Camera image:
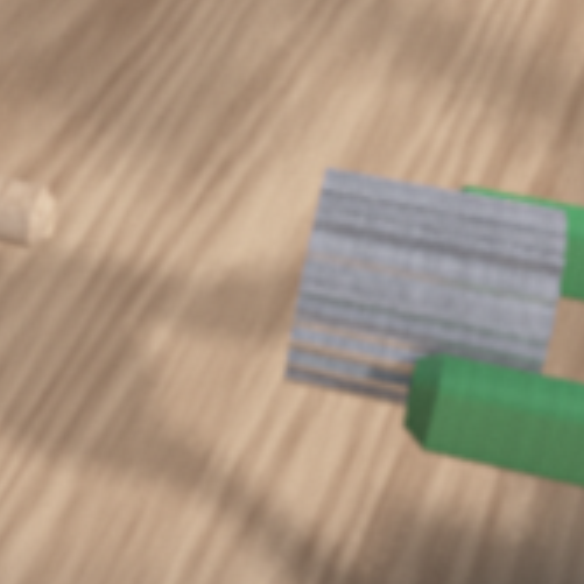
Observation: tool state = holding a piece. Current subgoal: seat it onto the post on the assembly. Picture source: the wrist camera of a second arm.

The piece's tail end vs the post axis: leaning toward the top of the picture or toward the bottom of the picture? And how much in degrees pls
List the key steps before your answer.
Leading end at [304, 274]
10 mm back along its center line: [424, 298]
If it were straight, that would be at [423, 301]
The difference has a component of 3.1 px toward the top of the picture
At about 11.7 px/mm, that's 3.1 / 11.7 = 0.3 mm
Its tail end leans asin(0.3 / 10) = 2° that way, so its leading end points toward the bottom of the picture
Answer: 2 deg up

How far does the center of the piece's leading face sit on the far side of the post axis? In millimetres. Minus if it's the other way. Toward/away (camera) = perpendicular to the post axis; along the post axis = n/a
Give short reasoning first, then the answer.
Leading end at [304, 274], post at [51, 220]
Gap along the axis ≈ 21.6 mm
Pushed straight on, it lands at [64, 219]
Its miss has a component of 12.3 px further from the camera
Scale that way ≈ 2.04 px/mm
Offset = 12.3 / 2.04 = 6.0 mm
Answer: 6.0

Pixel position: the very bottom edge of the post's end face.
[47, 238]

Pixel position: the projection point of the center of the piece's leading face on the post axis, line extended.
[300, 277]
